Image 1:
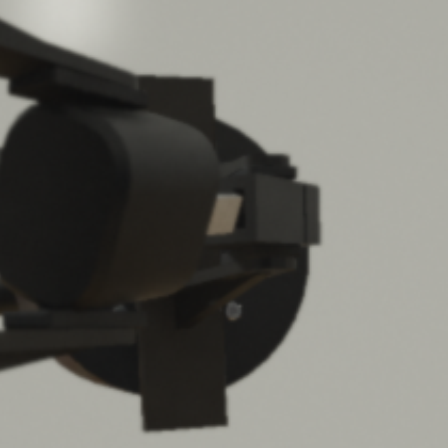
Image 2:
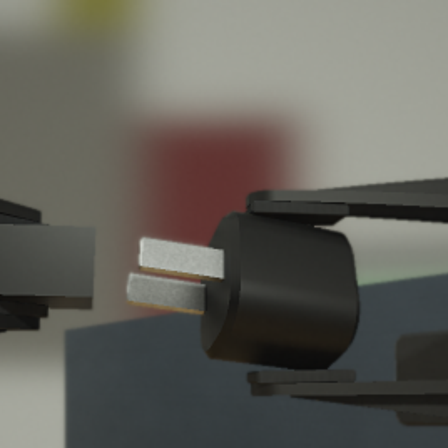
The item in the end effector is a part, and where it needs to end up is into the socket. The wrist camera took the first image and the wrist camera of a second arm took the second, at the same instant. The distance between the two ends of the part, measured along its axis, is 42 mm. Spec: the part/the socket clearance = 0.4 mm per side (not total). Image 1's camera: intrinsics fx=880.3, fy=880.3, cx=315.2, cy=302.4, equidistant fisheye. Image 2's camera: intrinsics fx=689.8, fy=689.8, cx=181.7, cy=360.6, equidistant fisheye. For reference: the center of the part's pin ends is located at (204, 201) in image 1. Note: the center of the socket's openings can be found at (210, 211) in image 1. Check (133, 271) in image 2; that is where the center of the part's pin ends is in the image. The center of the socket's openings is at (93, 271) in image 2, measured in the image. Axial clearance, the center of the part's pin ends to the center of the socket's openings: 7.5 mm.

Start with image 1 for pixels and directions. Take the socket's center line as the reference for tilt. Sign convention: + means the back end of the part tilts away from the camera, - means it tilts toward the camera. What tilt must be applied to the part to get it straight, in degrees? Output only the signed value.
+5

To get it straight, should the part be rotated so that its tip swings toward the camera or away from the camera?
Toward the camera

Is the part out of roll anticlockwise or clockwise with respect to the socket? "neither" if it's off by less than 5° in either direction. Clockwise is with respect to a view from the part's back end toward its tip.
Clockwise

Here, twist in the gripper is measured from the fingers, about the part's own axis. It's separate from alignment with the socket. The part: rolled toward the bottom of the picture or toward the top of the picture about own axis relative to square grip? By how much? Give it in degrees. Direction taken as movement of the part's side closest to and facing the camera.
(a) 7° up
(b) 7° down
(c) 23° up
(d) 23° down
d

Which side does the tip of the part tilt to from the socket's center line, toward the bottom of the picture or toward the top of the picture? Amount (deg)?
Up, 4°

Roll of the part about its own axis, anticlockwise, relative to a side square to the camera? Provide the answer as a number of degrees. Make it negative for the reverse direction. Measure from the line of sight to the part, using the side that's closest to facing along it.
-20

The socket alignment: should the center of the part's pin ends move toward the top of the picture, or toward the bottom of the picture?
Down

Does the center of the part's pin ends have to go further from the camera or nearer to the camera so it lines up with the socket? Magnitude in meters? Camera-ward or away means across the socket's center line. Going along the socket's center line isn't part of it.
Further, 0.004 m
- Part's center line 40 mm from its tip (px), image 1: (54, 207)
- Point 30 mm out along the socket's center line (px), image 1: (99, 199)
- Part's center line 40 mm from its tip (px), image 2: (326, 301)
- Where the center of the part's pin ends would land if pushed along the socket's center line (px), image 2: (93, 270)
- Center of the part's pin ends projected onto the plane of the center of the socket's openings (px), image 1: (228, 204)
